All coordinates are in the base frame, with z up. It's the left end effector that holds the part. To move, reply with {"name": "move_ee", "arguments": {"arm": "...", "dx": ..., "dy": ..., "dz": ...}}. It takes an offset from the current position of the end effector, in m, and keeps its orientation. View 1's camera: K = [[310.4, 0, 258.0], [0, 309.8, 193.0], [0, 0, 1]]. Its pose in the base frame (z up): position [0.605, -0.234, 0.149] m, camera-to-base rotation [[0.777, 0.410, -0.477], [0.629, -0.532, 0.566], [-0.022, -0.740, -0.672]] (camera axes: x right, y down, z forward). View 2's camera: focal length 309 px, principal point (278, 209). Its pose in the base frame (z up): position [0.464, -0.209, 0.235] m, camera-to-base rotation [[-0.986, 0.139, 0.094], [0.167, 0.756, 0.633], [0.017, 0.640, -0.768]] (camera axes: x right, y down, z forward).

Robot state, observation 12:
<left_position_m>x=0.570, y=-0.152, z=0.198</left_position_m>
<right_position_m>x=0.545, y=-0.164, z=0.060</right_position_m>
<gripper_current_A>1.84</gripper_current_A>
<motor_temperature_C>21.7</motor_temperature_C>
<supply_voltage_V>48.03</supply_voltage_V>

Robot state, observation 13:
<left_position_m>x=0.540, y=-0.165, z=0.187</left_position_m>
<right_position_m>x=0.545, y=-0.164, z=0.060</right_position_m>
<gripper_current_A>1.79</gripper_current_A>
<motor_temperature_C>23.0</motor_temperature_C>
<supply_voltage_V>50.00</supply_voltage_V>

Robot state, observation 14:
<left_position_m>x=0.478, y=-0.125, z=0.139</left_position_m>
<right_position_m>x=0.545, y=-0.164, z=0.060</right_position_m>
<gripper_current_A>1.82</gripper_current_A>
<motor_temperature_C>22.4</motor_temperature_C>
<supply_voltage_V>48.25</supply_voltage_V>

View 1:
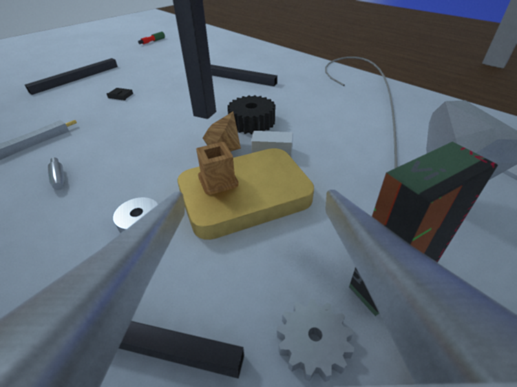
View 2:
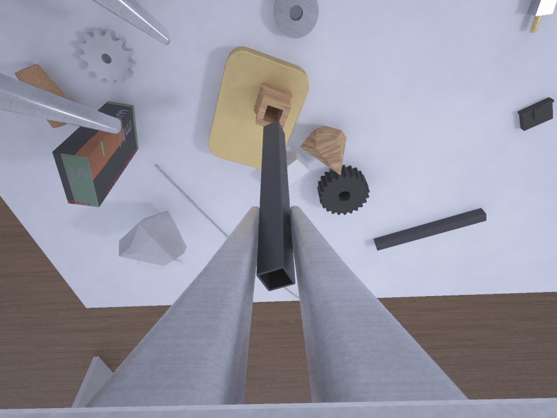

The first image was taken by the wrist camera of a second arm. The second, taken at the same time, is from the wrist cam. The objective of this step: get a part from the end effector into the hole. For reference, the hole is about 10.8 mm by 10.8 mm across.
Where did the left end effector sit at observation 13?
x=0.540, y=-0.165, z=0.187
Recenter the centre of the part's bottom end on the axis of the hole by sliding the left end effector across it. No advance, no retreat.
{"name": "move_ee", "arguments": {"arm": "left", "dx": 0.001, "dy": 0.002, "dz": 0.000}}
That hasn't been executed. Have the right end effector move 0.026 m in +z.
{"name": "move_ee", "arguments": {"arm": "right", "dx": 0.000, "dy": 0.000, "dz": 0.026}}
